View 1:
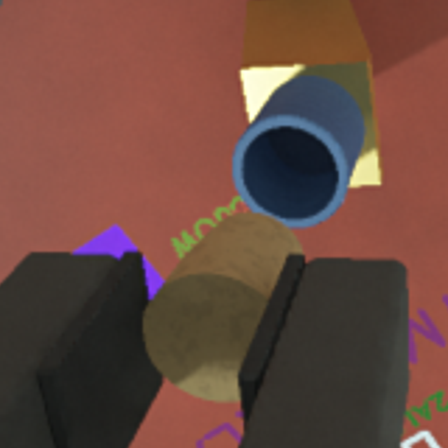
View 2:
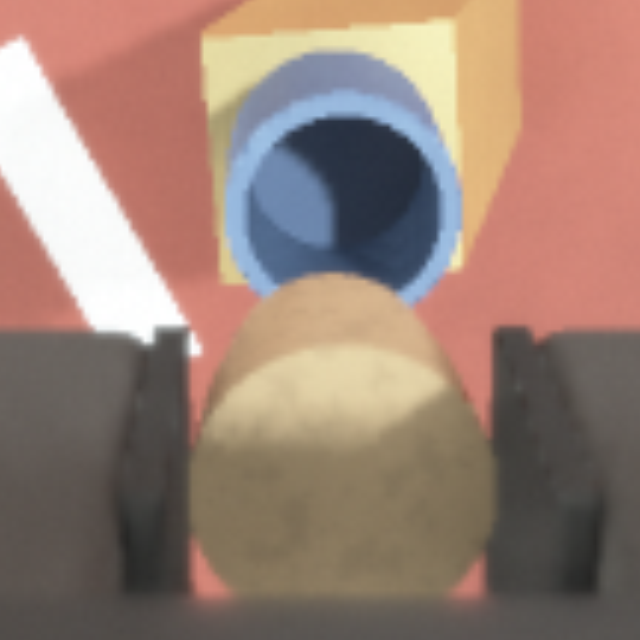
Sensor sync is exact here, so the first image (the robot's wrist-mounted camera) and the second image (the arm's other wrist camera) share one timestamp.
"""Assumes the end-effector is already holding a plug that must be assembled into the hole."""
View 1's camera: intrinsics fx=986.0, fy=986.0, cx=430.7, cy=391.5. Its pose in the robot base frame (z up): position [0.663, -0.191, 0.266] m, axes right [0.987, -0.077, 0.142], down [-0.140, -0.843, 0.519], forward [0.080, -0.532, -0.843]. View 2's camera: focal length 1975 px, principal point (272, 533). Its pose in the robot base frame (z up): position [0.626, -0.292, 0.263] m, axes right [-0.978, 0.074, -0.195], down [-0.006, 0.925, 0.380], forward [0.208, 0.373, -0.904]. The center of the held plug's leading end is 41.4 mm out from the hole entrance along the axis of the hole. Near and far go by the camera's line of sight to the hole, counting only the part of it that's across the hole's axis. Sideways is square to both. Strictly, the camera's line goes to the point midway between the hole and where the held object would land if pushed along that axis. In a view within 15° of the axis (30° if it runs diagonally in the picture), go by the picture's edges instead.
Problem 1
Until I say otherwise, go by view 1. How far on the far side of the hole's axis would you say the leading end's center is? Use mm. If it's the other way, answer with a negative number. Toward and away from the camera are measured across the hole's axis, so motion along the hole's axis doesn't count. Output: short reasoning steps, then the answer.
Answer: View 1: leading end at (255, 258), hole at (290, 174)
View 2: leading end at (331, 373), hole at (343, 214)
Let g be the gap along the axis, d the offset away from view 1's camera, and s the offset to the right in view 1
s ≈ 0.9 mm
In view 1 it looks 13.3 mm out along the axis: 0.39 g + 0.92 d - 0.01 s = 13.3
In view 2 it looks 11.0 mm out along the axis: 0.22 g - 0.77 d - 0.6 s = 11.0
Solving: g = 41.5 mm, d = -3.1 mm
Answer: -3.1
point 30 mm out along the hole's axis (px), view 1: (257, 240)
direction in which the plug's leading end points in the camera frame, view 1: [0.05, -0.54, 0.84]
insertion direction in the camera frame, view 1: [0.05, -0.54, 0.84]
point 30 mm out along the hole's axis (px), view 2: (356, 302)
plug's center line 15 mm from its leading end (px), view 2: (337, 442)
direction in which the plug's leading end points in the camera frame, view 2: [0.00, -0.37, 0.93]
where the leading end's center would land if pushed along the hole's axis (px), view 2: (318, 237)
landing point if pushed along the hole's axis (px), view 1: (301, 163)
